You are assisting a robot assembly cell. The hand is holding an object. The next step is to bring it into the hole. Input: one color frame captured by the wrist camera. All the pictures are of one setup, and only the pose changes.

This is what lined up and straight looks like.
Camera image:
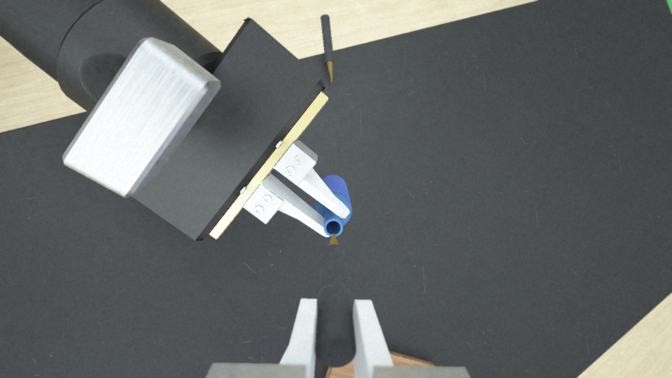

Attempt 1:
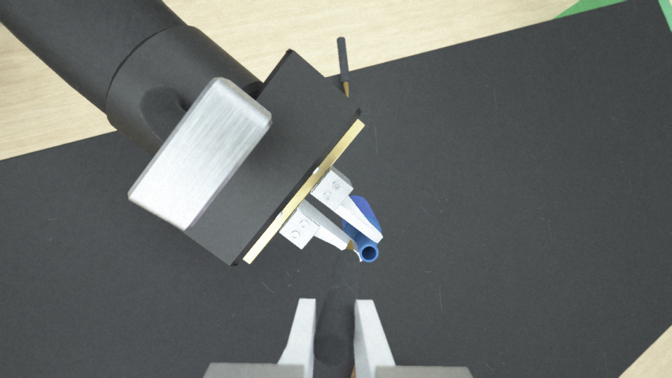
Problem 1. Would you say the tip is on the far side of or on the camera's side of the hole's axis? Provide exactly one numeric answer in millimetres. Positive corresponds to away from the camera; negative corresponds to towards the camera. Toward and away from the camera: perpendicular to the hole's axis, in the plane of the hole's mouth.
-12.9

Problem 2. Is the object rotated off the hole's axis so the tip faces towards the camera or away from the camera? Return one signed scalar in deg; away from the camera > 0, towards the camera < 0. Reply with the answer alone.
2

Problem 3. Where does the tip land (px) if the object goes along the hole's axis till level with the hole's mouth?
(350, 236)

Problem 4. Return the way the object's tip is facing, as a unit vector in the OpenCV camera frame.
[0.11, -0.17, 0.98]

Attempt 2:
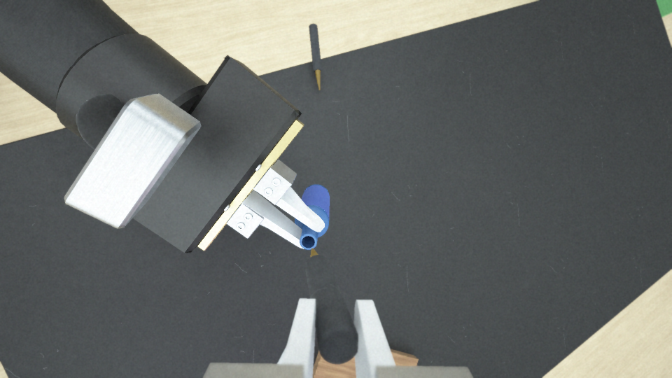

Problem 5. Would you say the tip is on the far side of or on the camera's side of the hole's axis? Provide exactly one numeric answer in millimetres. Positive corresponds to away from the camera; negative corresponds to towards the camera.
-9.3

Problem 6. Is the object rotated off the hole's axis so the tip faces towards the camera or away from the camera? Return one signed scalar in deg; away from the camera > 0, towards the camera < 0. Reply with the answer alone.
10

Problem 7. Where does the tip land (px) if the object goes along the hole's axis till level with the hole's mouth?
(315, 229)

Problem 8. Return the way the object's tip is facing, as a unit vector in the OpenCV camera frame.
[-0.16, -0.11, 0.98]

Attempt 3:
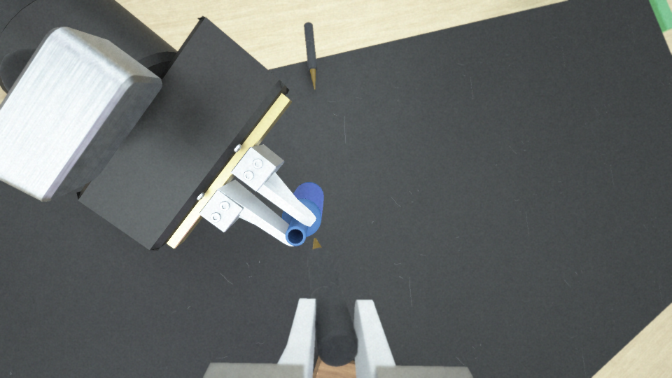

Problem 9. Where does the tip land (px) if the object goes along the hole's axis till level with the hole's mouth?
(315, 238)

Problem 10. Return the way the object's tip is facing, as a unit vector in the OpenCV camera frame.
[-0.14, -0.19, 0.97]

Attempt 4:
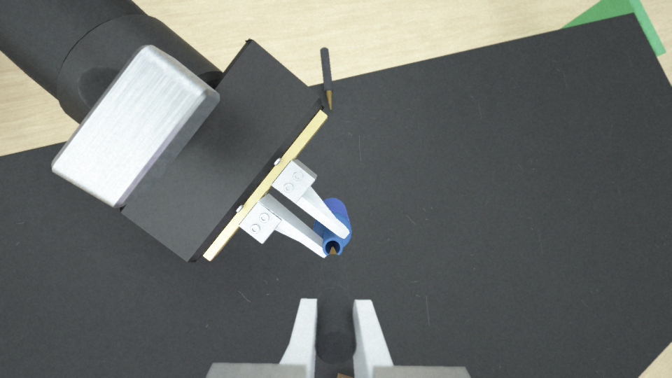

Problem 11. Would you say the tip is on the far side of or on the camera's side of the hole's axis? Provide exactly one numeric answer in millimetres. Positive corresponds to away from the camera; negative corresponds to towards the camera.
-0.5

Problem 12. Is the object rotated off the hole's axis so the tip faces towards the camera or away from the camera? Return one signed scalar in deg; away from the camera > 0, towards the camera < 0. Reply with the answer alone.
0

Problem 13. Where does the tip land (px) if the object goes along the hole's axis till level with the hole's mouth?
(332, 247)

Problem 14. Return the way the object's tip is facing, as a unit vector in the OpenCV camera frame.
[-0.02, -0.12, 0.99]

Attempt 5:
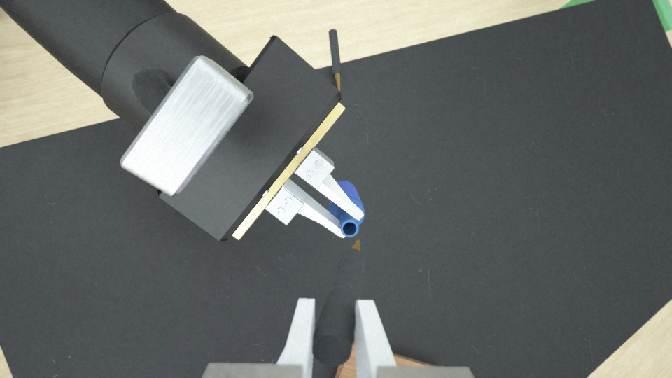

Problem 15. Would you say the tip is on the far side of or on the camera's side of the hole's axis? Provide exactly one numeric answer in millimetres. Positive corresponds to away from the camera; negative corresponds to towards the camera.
-0.1

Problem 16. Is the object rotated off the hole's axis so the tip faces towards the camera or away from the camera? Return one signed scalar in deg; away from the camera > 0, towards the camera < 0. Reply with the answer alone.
3

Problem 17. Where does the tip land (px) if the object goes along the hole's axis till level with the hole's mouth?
(355, 227)

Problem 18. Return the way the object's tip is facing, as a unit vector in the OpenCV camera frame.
[0.16, -0.18, 0.97]

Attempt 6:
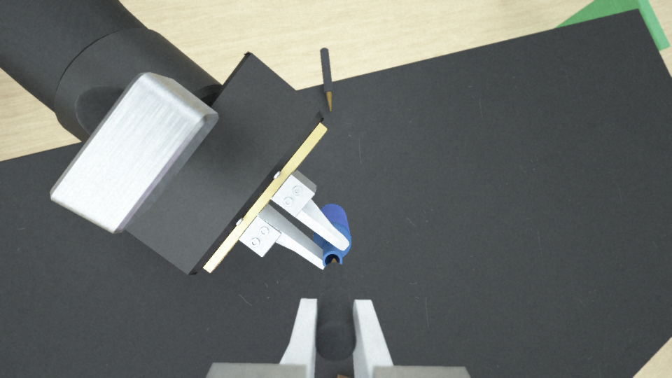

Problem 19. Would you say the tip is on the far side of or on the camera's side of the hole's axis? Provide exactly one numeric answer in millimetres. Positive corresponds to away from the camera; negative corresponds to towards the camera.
-1.6

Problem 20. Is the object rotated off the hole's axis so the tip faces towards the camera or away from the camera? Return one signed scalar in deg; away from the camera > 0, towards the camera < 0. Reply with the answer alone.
6

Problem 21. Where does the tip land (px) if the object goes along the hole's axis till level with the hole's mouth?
(334, 258)

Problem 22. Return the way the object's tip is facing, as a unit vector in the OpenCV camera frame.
[-0.01, -0.02, 1.00]

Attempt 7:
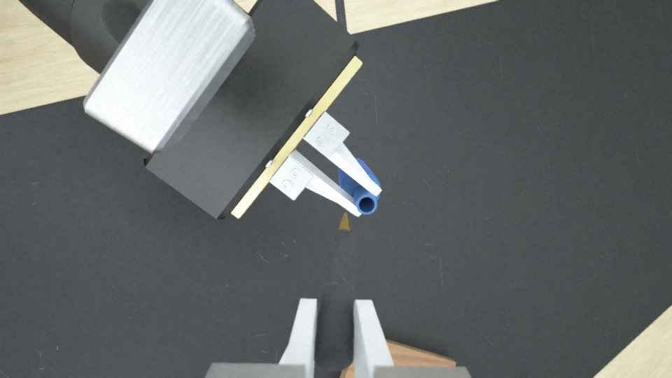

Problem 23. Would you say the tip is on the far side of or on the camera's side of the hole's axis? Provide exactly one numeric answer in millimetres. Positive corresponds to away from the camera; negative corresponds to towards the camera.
0.8

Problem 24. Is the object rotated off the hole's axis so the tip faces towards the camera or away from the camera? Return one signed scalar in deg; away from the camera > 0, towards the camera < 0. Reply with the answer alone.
-9

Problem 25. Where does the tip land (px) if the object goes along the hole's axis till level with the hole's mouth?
(345, 212)

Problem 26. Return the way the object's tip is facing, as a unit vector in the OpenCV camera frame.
[0.07, -0.39, 0.92]
